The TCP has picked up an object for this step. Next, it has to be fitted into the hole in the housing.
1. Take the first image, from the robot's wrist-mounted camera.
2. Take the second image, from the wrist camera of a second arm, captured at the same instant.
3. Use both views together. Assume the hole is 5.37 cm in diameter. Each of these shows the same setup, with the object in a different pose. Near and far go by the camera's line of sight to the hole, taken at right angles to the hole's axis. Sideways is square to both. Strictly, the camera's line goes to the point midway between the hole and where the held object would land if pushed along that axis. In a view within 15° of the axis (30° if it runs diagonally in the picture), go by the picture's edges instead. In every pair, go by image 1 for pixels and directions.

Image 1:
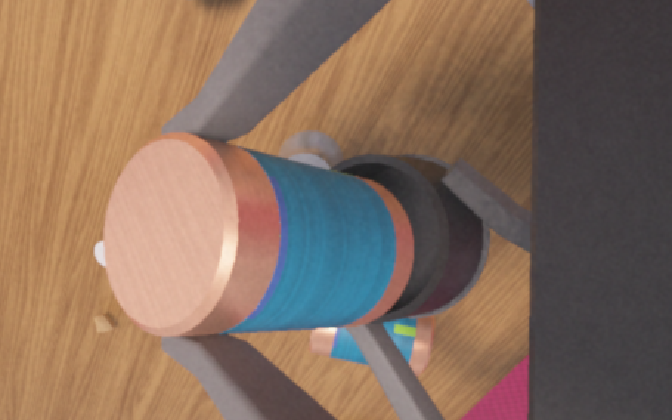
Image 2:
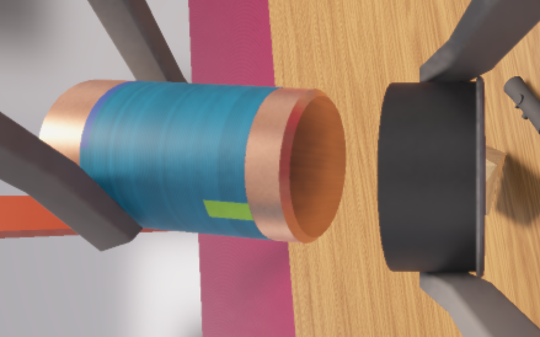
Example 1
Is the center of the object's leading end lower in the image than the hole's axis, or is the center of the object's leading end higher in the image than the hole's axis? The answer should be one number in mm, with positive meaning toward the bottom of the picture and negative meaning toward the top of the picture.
4
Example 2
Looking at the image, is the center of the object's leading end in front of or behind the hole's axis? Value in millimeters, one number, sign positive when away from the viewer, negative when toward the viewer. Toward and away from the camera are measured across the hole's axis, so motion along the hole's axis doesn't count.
-6
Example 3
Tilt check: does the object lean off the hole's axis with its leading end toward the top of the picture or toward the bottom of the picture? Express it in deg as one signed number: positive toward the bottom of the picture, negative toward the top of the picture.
6
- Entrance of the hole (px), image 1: (365,239)
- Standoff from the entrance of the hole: 22 mm

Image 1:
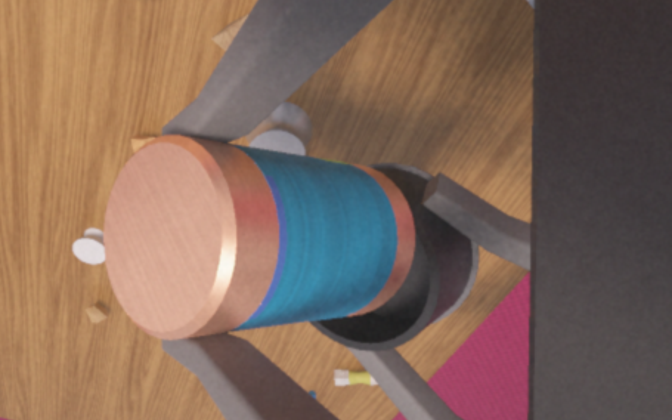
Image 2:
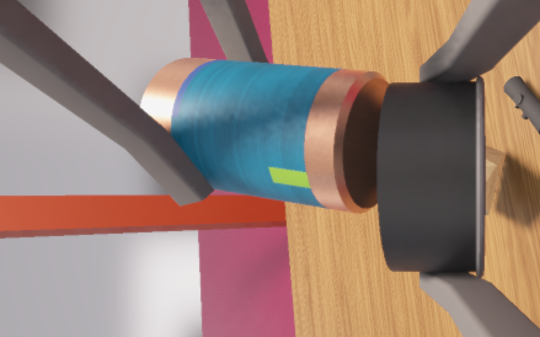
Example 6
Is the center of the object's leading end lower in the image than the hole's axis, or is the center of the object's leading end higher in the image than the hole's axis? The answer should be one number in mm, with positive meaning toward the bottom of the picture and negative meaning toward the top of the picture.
-9
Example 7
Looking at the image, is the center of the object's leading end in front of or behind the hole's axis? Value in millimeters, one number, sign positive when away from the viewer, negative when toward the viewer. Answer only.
-9
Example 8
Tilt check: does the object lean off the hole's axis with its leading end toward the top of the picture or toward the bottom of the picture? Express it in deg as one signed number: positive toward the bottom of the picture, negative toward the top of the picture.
15
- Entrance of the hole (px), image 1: (351,268)
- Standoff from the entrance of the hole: 8 mm
